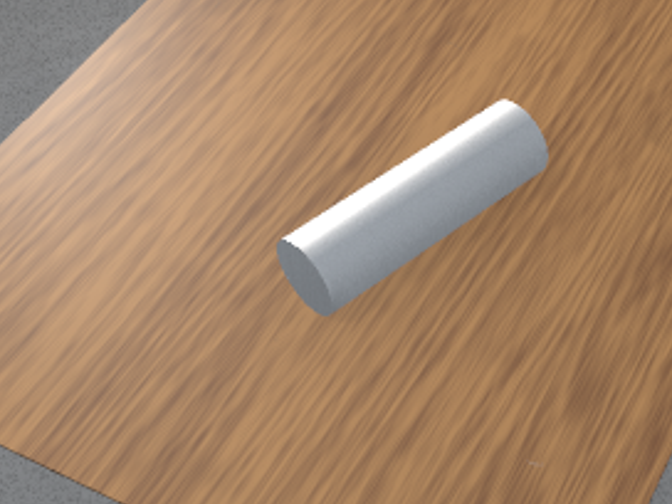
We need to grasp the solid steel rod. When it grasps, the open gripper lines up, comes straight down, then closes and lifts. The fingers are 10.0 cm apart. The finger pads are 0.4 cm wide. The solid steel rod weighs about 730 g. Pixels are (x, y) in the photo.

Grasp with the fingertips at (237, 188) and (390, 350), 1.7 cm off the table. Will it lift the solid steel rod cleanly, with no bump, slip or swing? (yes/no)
no
